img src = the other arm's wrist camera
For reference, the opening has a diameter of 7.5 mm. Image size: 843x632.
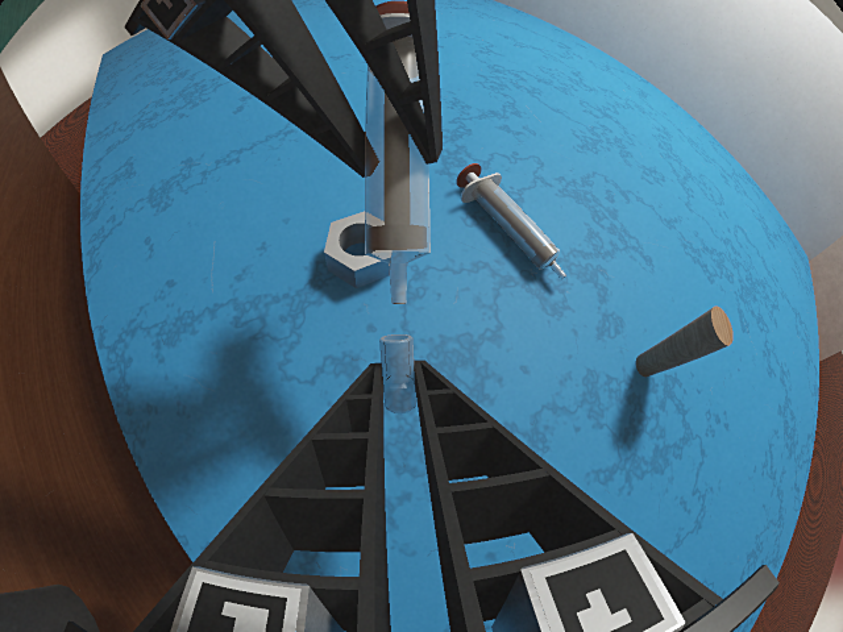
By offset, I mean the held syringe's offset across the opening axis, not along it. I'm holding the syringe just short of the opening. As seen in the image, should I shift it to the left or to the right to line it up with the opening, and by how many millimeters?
To the left, 1 mm

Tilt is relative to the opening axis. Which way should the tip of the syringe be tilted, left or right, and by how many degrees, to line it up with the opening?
Right, 2 degrees

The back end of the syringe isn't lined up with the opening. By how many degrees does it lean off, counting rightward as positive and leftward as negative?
+2°
